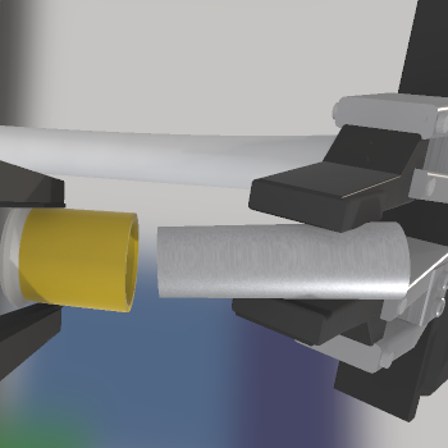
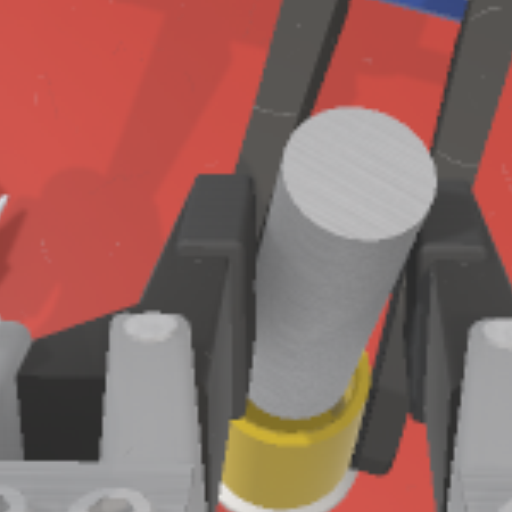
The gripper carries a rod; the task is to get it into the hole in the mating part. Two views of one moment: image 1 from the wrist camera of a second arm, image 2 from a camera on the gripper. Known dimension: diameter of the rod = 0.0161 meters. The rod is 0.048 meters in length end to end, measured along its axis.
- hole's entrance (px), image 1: (132, 262)
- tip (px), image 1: (159, 261)
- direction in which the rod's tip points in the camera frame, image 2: [-0.18, 0.47, 0.87]
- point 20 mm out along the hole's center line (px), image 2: (299, 298)
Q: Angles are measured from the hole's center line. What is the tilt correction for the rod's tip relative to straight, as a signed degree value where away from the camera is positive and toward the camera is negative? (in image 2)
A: -3°
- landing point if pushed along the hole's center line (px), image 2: (289, 382)
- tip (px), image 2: (292, 363)
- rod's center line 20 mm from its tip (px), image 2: (316, 296)
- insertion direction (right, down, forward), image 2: [-0.10, 0.52, 0.85]
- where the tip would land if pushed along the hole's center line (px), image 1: (133, 259)
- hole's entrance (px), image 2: (289, 371)
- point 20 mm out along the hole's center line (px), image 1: (223, 270)
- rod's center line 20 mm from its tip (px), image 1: (251, 261)
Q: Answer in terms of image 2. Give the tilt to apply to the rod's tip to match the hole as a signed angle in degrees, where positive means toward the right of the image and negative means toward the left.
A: +5°
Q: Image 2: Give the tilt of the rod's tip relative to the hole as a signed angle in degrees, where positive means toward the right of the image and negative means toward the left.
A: -5°
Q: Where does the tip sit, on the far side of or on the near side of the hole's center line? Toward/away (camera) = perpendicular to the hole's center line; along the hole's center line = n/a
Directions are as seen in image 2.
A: near side
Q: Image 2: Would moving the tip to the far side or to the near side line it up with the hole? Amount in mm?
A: 1.8 mm to the far side
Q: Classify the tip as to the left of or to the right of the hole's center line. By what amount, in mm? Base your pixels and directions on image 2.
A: 0.2 mm right
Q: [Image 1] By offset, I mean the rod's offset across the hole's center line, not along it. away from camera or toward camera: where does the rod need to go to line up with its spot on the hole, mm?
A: toward camera, 1.7 mm
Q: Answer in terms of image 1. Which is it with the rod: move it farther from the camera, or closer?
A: Move it closer to the camera, 1.7 mm.
